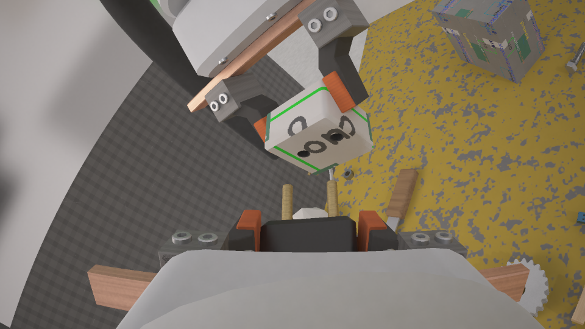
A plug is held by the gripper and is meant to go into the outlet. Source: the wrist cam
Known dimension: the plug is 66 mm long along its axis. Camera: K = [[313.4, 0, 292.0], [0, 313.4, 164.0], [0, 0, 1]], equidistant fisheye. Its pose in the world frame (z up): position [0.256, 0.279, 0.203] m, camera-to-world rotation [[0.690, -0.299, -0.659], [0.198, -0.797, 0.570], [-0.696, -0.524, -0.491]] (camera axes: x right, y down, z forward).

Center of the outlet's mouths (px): [319, 146]
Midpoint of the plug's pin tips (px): [309, 183]
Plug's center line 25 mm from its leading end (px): [310, 240]
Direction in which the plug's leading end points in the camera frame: [0.01, -0.87, 0.50]
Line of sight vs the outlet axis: 56.7°
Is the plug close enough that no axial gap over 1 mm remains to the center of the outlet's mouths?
No
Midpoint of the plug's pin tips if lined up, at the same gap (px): [320, 178]
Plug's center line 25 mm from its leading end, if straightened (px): [310, 240]
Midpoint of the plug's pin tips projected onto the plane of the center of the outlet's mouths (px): [308, 152]
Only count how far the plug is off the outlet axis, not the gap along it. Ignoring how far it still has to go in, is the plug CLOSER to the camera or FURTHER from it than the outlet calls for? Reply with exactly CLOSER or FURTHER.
FURTHER
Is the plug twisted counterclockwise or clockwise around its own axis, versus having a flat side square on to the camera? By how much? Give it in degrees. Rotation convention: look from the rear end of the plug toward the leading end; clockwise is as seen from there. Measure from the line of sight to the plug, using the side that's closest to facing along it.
Counterclockwise, 8.7°
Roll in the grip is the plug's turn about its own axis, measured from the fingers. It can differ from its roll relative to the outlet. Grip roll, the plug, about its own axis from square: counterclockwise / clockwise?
Counterclockwise
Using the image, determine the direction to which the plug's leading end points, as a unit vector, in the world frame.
[-0.06, 0.98, 0.20]
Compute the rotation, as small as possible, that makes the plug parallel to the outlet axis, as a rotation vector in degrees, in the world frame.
[0, 0, 0]
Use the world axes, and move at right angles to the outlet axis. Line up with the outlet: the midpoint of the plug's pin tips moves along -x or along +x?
+x
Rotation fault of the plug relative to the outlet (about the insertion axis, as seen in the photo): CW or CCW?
CW
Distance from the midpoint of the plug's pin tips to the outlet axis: 6.9 mm
